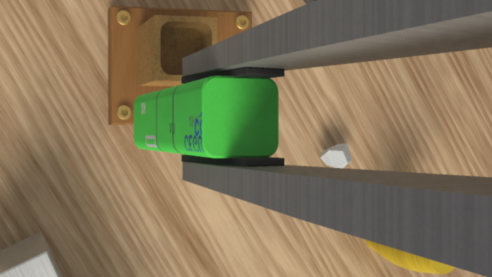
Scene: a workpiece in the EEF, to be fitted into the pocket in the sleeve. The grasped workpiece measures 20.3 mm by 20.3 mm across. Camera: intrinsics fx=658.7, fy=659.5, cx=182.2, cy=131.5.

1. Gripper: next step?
Move the workpiece 15.0 mm to the right and 30.1 mm toward the top of the picture. Then push it straight in.

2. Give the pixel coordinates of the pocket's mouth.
[186, 48]

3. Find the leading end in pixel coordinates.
[160, 122]

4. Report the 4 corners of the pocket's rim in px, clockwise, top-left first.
[160, 20], [211, 22], [212, 75], [160, 74]

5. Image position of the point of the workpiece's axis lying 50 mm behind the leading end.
[198, 119]

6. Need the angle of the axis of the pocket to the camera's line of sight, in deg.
16.4°

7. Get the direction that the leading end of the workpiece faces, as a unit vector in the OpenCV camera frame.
[-0.26, 0.00, 0.96]

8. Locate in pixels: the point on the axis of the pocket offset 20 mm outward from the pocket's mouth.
[200, 42]

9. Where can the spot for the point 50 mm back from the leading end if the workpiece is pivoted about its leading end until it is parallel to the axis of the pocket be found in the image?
[196, 121]

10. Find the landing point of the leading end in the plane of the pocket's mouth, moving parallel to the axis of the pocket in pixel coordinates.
[150, 122]
